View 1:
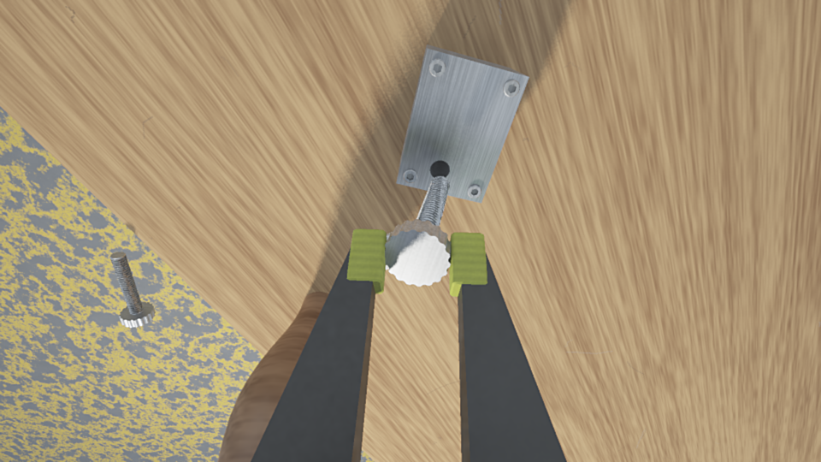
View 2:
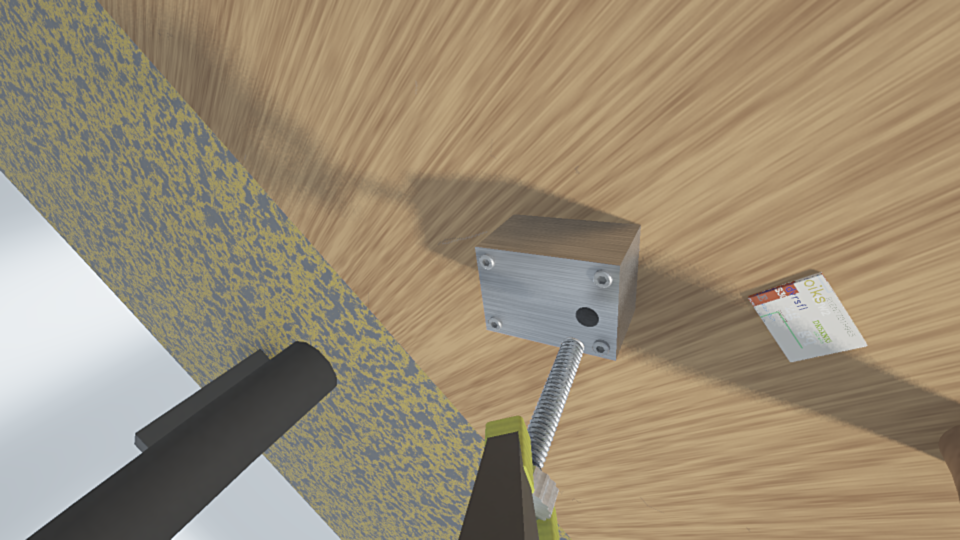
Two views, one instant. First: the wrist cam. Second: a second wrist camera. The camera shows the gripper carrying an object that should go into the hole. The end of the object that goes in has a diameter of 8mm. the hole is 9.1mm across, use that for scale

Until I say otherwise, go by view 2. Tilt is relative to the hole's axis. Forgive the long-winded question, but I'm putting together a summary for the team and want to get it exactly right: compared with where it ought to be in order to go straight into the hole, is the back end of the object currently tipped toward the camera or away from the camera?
Away
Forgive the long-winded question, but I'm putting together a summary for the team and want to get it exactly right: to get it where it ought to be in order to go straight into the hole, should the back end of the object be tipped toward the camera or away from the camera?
Toward
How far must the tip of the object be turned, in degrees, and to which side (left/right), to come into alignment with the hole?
5.6 degrees, right
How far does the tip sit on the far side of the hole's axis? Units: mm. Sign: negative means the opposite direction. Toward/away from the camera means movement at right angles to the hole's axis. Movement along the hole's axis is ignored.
0.3
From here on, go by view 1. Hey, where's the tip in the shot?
(440, 184)
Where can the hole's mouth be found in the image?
(439, 170)
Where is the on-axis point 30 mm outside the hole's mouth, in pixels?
(443, 198)
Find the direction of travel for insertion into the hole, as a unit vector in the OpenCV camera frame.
[0.01, -0.51, 0.86]
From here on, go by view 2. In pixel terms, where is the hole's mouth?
(587, 317)
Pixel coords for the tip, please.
(573, 344)
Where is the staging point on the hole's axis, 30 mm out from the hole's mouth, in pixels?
(559, 368)
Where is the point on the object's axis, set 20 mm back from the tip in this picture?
(555, 391)
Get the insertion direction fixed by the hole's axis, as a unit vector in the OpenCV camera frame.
[0.48, -0.46, 0.75]
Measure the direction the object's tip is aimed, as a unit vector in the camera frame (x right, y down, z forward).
[0.42, -0.60, 0.68]
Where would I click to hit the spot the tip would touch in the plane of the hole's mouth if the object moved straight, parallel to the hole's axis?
(587, 318)
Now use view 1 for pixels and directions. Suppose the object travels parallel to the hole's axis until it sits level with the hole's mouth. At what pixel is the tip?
(438, 170)
